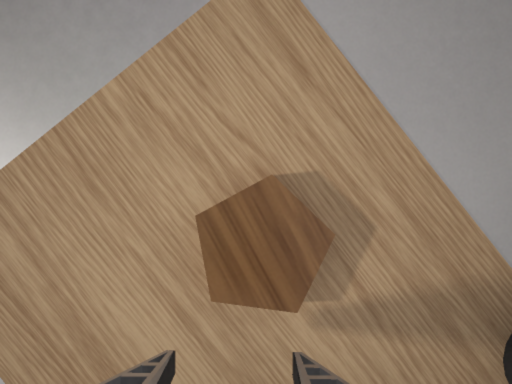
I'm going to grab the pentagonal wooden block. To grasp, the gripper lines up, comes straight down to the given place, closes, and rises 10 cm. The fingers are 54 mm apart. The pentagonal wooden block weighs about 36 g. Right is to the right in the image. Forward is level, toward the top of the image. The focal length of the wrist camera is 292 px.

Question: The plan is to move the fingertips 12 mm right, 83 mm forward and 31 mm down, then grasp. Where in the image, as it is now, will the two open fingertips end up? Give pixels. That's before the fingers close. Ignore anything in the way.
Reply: [212, 182] and [307, 183]

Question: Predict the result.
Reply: It slips out as the fingers close.
